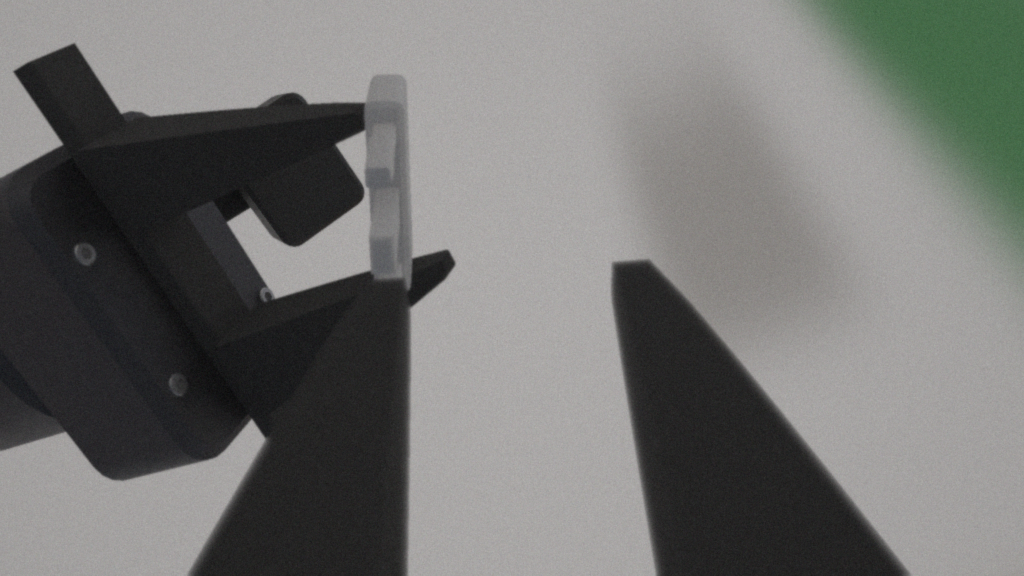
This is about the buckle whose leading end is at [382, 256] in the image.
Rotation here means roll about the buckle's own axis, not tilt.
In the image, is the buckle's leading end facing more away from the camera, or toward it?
toward

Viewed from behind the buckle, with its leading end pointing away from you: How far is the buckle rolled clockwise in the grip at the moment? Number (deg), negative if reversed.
-27

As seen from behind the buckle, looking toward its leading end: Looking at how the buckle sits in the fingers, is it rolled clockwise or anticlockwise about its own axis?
anticlockwise

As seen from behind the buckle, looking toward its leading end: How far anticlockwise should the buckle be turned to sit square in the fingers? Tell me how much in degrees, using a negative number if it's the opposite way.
-27
